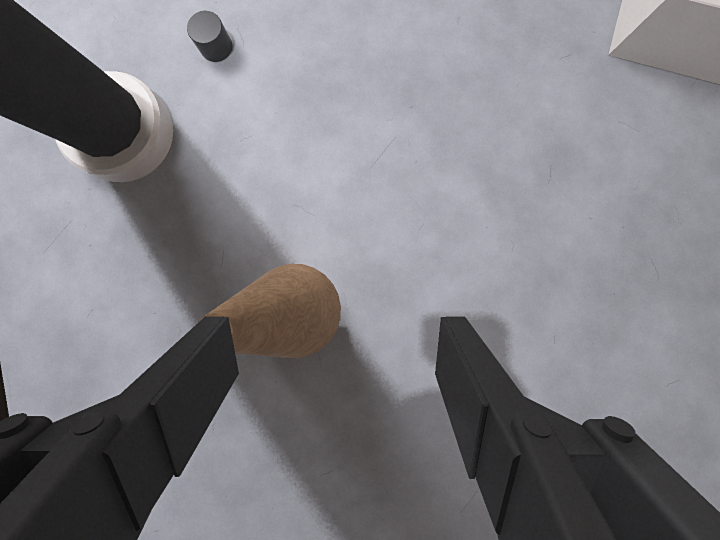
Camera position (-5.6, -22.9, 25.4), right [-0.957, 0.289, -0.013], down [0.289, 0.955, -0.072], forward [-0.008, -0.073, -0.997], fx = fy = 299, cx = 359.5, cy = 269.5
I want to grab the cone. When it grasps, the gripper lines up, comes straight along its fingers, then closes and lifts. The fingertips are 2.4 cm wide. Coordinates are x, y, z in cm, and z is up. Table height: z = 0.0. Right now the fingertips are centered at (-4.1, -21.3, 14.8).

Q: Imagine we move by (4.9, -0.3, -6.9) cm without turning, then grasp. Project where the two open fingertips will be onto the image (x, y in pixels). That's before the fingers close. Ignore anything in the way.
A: (203, 344) and (325, 344)

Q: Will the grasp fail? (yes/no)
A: no
